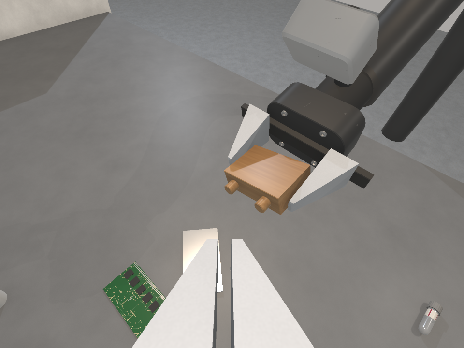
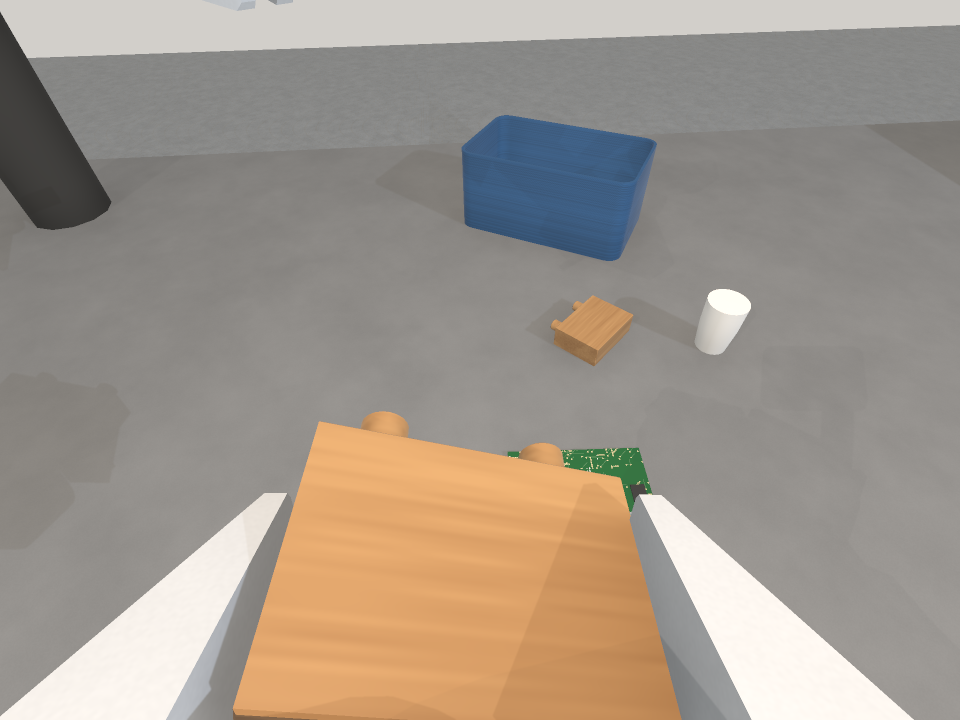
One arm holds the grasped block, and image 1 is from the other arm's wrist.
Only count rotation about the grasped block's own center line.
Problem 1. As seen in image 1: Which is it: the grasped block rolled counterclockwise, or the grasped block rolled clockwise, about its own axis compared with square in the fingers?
counterclockwise
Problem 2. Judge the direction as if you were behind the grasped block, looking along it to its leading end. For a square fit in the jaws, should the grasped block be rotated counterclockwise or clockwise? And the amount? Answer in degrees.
counterclockwise, 16°
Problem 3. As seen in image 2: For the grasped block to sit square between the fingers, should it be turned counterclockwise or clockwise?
counterclockwise
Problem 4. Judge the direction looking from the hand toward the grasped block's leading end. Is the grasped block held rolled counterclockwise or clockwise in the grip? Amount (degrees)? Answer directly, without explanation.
clockwise, 16°
